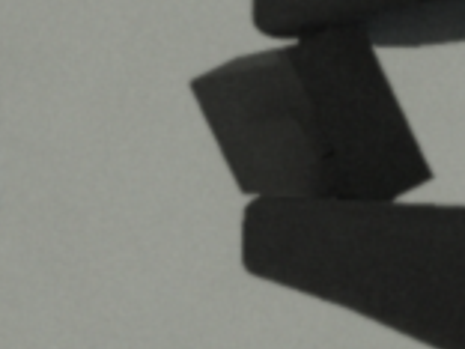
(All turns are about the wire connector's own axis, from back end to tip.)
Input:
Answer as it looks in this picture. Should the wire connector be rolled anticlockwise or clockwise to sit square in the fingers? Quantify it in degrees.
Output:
clockwise, 29°
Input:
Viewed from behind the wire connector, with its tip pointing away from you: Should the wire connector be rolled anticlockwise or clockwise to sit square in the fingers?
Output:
clockwise
